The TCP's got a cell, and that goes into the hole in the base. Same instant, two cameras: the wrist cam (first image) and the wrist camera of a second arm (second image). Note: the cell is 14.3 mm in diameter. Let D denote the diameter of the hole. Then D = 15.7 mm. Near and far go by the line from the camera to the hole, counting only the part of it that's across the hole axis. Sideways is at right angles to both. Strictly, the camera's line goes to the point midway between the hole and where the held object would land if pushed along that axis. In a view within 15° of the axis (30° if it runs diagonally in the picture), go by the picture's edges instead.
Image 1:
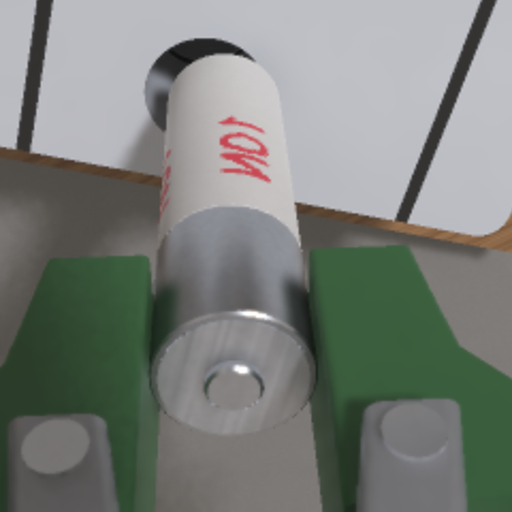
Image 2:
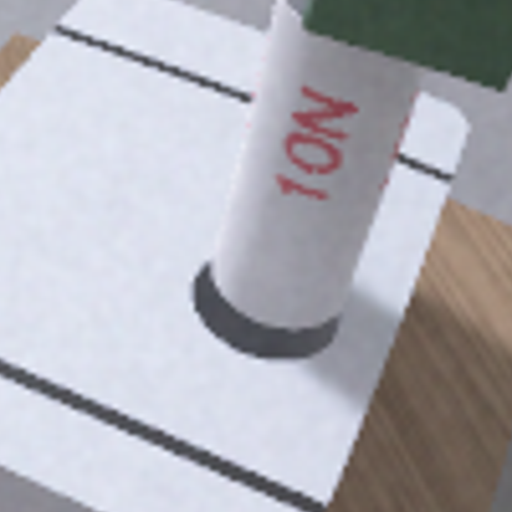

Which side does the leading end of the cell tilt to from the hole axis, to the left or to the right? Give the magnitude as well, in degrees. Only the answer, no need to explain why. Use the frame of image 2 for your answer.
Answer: 0 deg
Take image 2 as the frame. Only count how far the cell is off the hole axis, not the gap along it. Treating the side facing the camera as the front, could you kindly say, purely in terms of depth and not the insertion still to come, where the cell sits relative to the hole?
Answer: Behind it
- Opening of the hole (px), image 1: (205, 94)
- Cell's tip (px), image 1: (223, 103)
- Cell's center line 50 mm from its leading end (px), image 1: (233, 380)
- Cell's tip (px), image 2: (278, 279)
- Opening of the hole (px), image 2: (266, 302)
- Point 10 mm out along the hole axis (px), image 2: (289, 231)
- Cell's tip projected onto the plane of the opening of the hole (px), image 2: (275, 288)
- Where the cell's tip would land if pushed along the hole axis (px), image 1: (223, 99)
